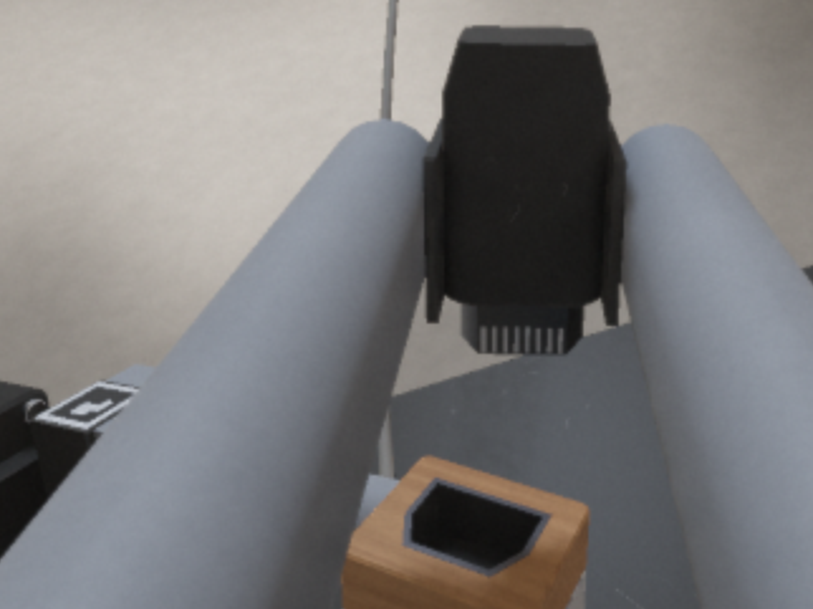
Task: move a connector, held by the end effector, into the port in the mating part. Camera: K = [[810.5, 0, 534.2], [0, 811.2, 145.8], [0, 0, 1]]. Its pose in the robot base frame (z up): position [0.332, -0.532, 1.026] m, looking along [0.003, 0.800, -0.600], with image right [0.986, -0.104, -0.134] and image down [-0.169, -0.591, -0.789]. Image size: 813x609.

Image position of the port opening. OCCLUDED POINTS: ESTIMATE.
[469, 526]
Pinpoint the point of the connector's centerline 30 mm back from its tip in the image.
[526, 114]
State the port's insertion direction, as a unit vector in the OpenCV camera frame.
[-0.03, 0.97, 0.26]
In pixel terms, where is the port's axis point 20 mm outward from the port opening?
[471, 396]
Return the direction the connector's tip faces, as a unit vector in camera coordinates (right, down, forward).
[-0.02, 0.96, 0.28]
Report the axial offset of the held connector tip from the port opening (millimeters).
26.5 mm
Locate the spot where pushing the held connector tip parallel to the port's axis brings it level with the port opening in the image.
[516, 503]
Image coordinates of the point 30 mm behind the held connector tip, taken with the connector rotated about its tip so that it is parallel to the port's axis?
[528, 113]
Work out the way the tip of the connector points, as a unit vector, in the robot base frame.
[-0.18, -0.34, -0.92]
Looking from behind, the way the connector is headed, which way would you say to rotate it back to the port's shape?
Clockwise.
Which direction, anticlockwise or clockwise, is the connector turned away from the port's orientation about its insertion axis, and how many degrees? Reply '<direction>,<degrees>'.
anticlockwise,23
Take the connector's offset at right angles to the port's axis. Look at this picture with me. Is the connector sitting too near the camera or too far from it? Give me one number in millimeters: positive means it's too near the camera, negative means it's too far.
-4.6 mm
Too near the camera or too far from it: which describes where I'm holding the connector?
Too far from it.
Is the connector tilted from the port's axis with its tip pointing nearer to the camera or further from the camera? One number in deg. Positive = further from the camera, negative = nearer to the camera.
1
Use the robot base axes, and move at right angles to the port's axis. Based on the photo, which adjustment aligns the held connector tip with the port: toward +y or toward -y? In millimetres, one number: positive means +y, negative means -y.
-3.8
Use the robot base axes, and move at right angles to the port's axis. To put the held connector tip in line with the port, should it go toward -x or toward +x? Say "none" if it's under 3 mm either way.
-x
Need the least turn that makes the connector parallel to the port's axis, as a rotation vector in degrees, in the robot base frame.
[-1, 1, 0]
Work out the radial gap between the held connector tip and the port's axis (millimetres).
7.9 mm
